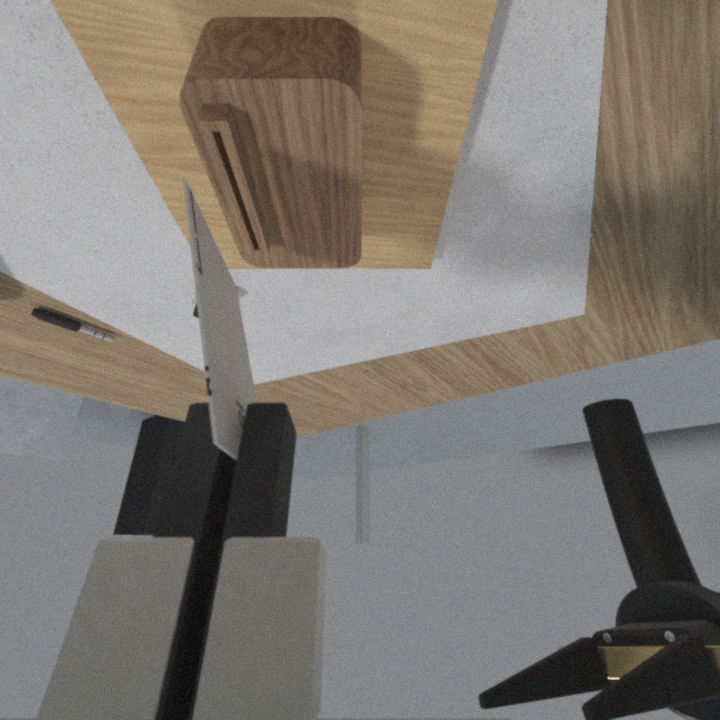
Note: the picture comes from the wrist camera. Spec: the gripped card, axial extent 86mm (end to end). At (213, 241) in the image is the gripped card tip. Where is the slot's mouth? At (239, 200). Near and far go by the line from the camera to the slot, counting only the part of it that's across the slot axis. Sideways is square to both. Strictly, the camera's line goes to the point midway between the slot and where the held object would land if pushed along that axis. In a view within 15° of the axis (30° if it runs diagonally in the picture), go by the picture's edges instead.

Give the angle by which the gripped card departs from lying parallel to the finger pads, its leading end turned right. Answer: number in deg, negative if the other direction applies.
-16

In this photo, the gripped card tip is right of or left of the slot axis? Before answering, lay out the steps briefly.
Leading end at (213, 241), slot at (239, 200)
Gap along the axis ≈ 21.2 mm
Pushed straight in, it lands at (222, 200)
Its miss has a component of 16.8 px left
Scale that way ≈ 2.77 px/mm
Offset = 16.8 / 2.77 = 6.1 mm
So: Left

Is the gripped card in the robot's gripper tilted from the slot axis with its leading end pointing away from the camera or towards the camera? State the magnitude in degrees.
Away, 8°

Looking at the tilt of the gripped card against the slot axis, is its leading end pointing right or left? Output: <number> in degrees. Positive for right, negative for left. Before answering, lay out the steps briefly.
Leading end at (213, 241)
50 mm back along its center line: (231, 356)
If it were straight, that would be at (187, 363)
The difference has a component of 42.1 px right
At about 3.42 px/mm, that's 42.1 / 3.42 = 12.3 mm
Its tail end leans asin(12.3 / 50) = 14° that way, so its leading end points left
So: -14

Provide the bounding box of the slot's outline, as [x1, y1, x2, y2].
[211, 131, 260, 250]

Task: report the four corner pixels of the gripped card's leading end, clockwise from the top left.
(183, 181), (186, 180), (235, 284), (233, 285)

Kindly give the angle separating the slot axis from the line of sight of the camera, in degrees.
44°

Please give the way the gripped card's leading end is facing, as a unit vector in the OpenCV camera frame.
[-0.28, -0.86, 0.43]

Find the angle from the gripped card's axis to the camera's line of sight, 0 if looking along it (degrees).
44°

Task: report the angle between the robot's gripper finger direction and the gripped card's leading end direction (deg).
18°

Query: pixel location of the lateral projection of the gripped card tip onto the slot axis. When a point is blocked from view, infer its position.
(231, 241)
